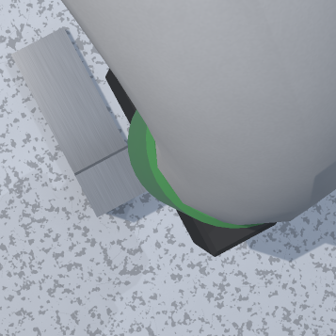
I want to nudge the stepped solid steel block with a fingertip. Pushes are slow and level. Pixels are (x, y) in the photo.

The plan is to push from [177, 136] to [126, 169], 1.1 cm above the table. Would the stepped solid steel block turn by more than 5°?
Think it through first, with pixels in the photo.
In the photo, it goes mostly left.
The center of mass is at [96, 151].
The push's line passes below the center of mass.
Pushing left, below the center of mass, turns it clockwise.
Answer: Yes.
